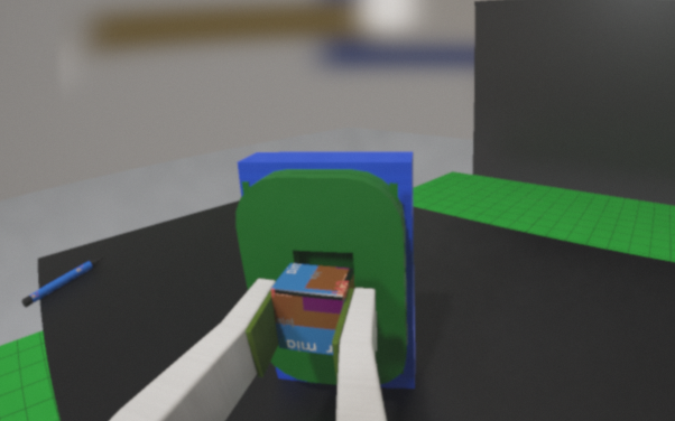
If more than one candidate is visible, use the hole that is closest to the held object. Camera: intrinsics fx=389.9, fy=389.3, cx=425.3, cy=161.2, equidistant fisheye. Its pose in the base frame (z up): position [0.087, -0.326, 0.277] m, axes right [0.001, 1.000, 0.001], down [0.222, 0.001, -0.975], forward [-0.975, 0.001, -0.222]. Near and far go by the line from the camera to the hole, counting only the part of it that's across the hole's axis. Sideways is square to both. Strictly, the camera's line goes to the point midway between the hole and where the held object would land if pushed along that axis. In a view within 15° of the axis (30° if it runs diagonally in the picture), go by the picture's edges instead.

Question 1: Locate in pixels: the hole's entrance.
[325, 279]

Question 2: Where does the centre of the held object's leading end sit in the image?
[323, 294]

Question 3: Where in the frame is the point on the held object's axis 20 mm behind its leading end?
[308, 323]

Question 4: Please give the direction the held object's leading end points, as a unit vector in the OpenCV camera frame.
[0.00, -0.15, 0.99]

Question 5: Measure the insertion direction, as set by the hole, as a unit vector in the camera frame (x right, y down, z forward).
[0.00, -0.22, 0.98]

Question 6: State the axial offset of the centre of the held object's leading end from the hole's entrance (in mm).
11.5 mm

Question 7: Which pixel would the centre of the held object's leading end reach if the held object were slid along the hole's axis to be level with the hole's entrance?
[330, 278]

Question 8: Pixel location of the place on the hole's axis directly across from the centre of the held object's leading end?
[317, 294]

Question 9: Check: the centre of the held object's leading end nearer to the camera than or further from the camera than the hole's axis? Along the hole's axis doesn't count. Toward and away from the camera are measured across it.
Nearer

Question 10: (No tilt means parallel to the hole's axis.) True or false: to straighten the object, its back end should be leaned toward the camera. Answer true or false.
false

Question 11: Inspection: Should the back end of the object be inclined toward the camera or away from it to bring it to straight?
The back end should be inclined 4° away from the camera.

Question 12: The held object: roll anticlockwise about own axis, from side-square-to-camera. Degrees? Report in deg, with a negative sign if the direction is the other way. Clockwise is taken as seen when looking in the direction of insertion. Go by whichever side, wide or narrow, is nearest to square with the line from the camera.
27

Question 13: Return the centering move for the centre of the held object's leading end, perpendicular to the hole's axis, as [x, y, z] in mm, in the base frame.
[0.0, -2.2, -0.2]

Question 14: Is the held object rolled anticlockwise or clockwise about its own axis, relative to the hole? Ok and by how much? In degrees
Clockwise, 2°

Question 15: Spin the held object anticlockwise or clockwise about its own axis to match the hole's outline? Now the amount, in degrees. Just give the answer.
Anticlockwise, 2°

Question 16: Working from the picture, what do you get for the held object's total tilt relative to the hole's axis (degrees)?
4°
